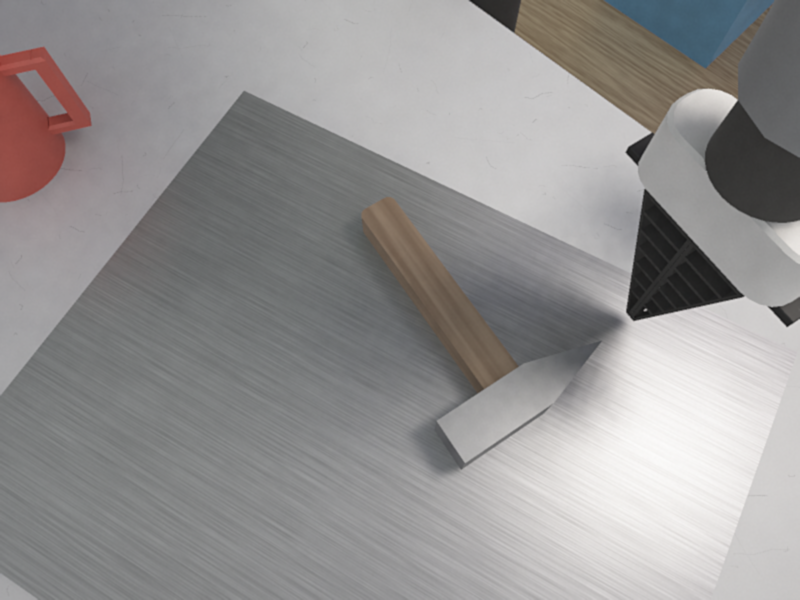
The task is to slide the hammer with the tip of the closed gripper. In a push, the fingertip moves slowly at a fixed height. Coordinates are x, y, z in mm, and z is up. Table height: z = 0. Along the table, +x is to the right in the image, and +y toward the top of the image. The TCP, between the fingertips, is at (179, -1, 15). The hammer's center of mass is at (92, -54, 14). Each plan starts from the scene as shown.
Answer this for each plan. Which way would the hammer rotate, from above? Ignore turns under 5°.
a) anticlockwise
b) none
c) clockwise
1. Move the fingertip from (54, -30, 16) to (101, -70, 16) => a
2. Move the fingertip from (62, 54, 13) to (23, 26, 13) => a
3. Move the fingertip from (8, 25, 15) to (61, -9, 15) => c
